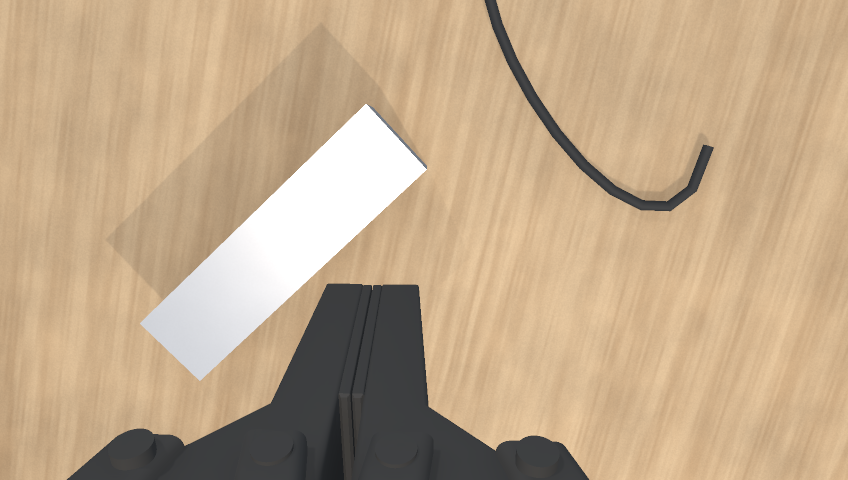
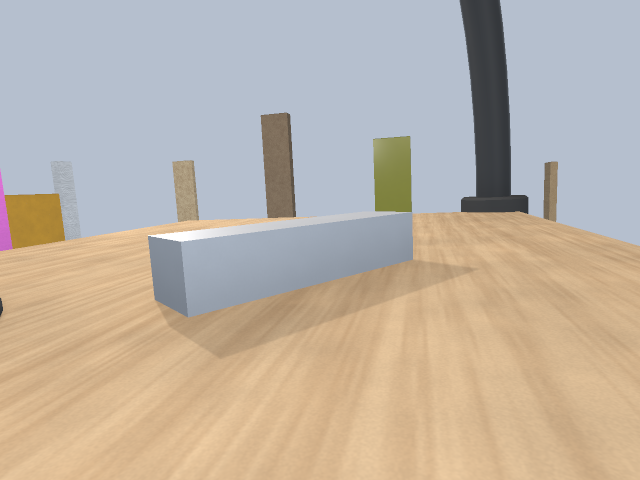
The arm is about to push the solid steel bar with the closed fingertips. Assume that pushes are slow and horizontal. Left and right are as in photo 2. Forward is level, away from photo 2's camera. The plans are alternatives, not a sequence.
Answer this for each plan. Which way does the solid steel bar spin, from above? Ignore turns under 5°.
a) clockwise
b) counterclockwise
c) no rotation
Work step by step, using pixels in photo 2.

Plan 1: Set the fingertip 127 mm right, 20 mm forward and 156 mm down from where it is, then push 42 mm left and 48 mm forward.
Center of mass: (301, 249)
Path: (437, 239) to (351, 233)
Looking along the push, its line passes 61 mm right of the center of mass.
Pushing on the right turns it counterclockwise.
Answer: b

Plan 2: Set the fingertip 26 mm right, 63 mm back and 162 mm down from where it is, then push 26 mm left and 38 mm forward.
Center of mass: (301, 249)
Path: (206, 303) to (171, 280)
Looking along the push, its line passes 65 mm left of the center of mass.
Pushing on the left turns it clockwise.
Answer: a

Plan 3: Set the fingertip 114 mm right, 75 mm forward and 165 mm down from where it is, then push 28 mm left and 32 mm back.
Center of mass: (301, 249)
Path: (393, 243) to (357, 253)
Looking along the push, its line passes 3 mm left of the center of mass.
That leaves almost no lever to turn it.
Answer: c
